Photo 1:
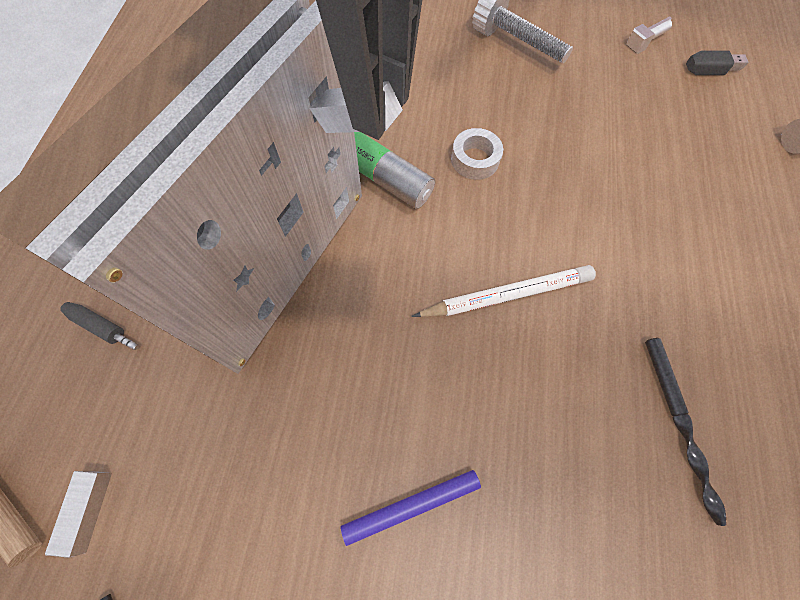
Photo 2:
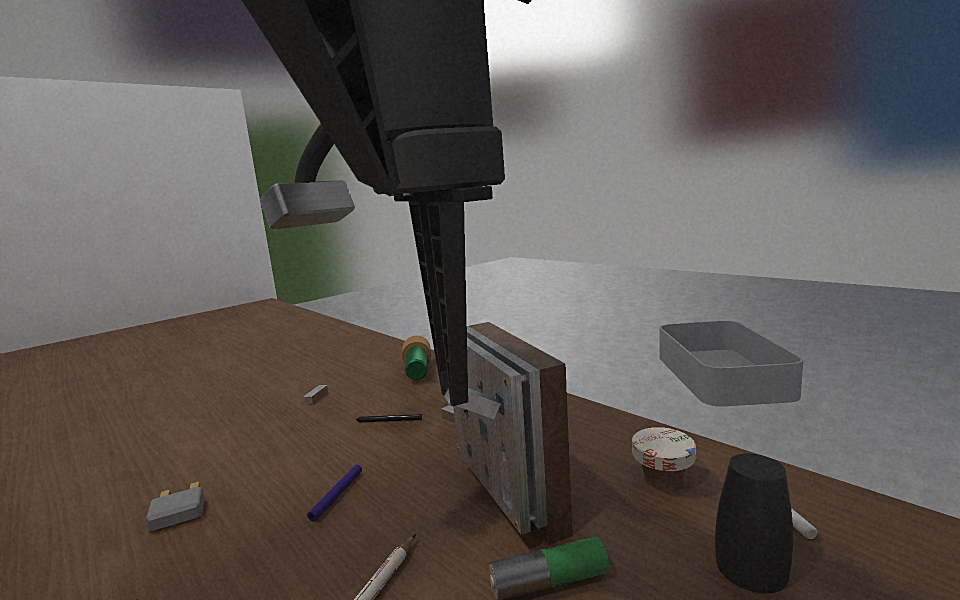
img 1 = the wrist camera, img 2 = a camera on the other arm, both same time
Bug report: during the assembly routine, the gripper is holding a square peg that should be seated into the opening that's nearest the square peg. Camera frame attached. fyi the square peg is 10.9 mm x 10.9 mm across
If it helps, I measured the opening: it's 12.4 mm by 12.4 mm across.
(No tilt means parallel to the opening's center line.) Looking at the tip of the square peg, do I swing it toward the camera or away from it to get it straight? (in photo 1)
Toward

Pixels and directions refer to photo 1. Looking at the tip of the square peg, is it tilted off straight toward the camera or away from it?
Away

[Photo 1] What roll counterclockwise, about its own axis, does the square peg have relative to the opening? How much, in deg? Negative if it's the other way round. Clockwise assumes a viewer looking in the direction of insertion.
0

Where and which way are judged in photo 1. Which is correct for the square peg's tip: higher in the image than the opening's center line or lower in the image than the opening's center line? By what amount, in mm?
Lower, 3.1 mm

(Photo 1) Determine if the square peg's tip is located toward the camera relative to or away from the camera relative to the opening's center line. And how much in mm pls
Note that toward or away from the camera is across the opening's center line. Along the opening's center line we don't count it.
Away, 0.8 mm

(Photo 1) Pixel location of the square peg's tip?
(325, 111)

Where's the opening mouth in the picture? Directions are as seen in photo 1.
(320, 100)

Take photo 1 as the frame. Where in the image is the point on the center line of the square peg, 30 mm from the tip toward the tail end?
(379, 107)

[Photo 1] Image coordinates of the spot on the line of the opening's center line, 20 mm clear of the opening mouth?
(365, 119)

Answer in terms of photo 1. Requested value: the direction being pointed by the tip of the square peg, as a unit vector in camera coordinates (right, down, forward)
[-0.73, -0.24, 0.64]

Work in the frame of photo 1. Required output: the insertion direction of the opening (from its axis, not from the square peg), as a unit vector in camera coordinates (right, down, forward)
[-0.88, -0.45, 0.17]

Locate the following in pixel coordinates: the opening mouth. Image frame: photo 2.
(500, 404)

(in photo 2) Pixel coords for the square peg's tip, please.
(494, 408)

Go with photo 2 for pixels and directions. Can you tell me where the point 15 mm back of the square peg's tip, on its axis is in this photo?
(475, 401)

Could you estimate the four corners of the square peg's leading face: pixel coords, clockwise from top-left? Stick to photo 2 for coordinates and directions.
(495, 397), (501, 403), (494, 419), (488, 412)

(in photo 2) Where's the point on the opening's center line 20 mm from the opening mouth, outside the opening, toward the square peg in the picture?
(471, 412)

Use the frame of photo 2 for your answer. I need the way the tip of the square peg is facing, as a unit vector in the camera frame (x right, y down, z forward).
[0.85, 0.38, 0.37]

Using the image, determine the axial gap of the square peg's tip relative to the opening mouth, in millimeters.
3.1 mm

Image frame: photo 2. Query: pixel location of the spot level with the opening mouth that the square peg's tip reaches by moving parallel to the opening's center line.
(499, 407)

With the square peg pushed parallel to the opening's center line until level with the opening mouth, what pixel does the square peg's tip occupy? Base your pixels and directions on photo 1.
(318, 108)
